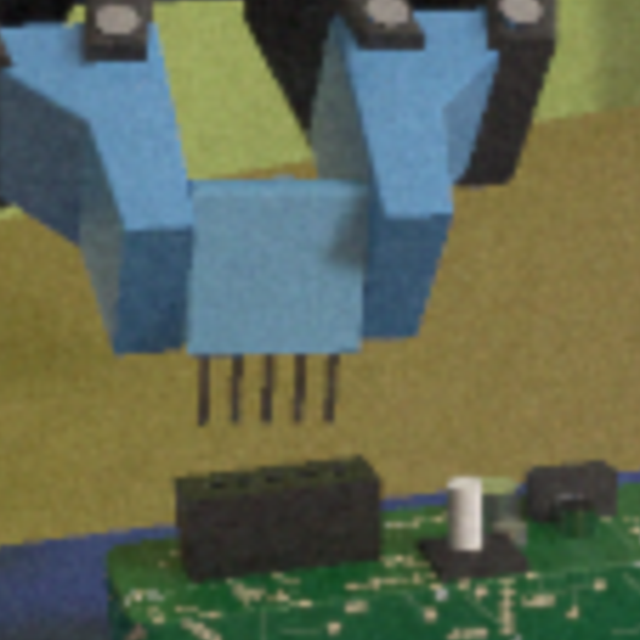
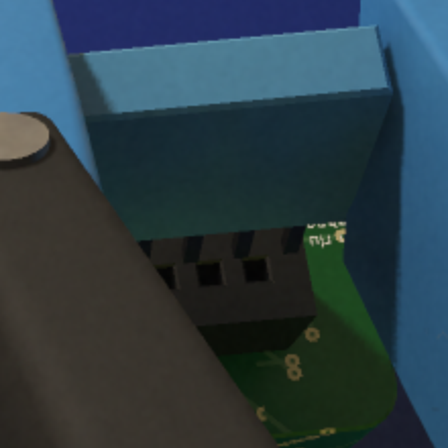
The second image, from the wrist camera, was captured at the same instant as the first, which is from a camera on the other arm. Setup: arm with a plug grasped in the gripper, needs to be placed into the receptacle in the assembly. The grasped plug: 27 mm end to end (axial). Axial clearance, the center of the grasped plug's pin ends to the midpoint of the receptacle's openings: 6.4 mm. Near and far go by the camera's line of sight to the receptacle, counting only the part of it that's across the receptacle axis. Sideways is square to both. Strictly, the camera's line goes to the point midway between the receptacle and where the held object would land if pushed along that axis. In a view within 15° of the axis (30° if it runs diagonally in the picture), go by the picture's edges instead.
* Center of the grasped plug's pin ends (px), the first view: (265, 422)
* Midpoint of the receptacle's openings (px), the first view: (276, 477)
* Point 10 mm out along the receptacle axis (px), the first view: (271, 392)
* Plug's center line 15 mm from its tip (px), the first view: (272, 294)
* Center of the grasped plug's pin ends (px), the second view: (190, 256)
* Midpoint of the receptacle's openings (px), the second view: (164, 277)
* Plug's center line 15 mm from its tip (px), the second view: (206, 165)
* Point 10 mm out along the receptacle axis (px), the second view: (187, 234)
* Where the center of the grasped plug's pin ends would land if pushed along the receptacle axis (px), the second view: (175, 282)
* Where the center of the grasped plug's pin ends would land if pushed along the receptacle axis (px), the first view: (268, 477)
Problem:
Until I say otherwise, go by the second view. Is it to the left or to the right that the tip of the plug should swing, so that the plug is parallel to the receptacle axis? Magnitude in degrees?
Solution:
7 degrees left
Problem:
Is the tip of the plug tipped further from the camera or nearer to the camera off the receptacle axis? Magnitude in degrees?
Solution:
1 degree nearer
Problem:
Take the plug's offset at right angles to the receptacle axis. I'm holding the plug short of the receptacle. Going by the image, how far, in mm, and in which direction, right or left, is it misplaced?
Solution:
1 mm, right
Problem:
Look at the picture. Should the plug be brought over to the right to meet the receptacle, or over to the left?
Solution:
left
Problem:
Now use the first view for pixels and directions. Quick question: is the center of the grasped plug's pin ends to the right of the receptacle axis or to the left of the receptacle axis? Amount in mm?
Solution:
1 mm left
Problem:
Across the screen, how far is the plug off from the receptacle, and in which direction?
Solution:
1 mm to the left
